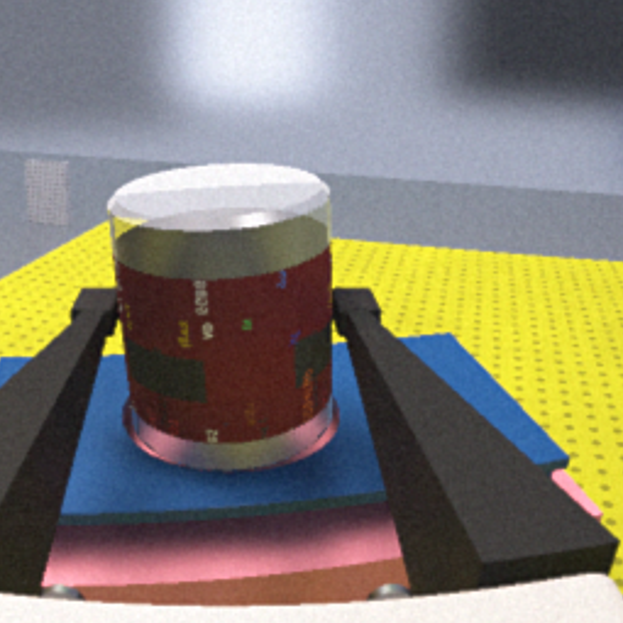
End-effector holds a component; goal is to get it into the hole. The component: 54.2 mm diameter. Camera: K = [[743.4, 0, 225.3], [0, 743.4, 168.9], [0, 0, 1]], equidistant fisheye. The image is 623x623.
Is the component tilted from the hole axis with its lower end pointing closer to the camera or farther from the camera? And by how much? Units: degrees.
Farther, 1°

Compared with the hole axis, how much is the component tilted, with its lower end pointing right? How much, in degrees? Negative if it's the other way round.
3

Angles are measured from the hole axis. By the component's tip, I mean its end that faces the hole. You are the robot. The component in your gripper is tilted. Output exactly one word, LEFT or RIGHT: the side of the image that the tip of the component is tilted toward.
RIGHT

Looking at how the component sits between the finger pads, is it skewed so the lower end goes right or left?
Right

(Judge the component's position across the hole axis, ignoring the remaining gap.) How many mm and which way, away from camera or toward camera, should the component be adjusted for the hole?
8 mm away from the camera.
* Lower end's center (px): [233, 417]
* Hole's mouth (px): [230, 409]
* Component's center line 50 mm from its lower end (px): [221, 246]
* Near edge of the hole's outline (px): [230, 472]
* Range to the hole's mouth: 21.5 cm
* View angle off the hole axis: 59°
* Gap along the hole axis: 3 mm
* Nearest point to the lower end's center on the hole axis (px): [230, 402]
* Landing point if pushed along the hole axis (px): [233, 425]
